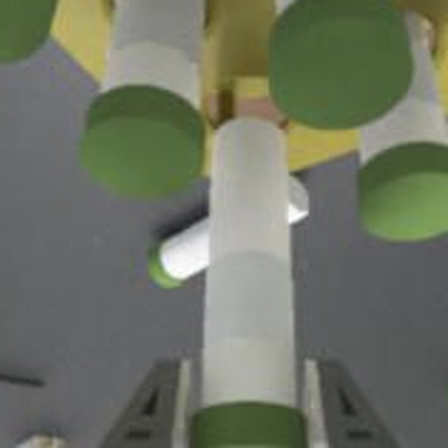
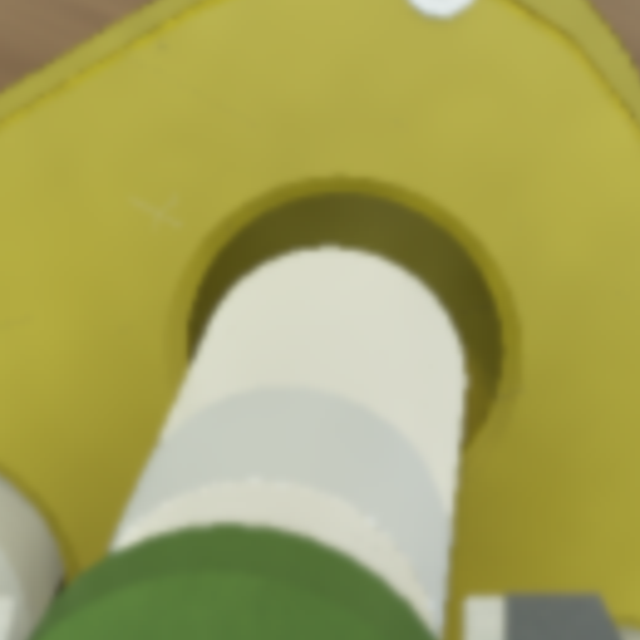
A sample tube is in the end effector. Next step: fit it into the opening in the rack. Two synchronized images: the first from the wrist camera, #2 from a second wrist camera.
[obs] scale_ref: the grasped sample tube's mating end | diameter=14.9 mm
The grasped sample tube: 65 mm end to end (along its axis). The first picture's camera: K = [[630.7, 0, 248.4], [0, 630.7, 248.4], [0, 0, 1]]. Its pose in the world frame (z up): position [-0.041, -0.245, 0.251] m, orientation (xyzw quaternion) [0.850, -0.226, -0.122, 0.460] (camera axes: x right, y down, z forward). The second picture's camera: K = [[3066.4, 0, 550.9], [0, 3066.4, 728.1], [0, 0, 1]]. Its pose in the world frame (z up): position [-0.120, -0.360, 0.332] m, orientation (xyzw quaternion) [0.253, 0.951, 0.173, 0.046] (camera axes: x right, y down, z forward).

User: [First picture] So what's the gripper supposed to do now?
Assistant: It's lined up and straight, so push it straight in.
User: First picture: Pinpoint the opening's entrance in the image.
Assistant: (248, 115)
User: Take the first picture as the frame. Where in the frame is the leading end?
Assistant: (249, 140)
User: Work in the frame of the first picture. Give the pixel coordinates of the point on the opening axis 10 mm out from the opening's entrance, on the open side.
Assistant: (248, 150)
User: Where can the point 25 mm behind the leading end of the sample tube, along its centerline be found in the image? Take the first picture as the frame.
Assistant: (249, 241)
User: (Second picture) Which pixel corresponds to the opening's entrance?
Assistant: (344, 354)
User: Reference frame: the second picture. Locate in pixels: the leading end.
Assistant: (333, 375)
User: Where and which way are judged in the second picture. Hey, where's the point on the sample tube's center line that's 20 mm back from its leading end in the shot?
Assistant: (308, 472)
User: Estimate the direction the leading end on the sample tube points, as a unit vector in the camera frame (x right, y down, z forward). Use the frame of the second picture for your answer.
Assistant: [0.00, -0.35, 0.94]
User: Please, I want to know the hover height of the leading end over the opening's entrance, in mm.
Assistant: 7
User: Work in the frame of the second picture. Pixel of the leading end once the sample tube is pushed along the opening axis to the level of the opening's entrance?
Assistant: (341, 347)
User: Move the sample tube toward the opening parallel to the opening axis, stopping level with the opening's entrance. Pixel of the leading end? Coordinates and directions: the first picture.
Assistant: (249, 116)
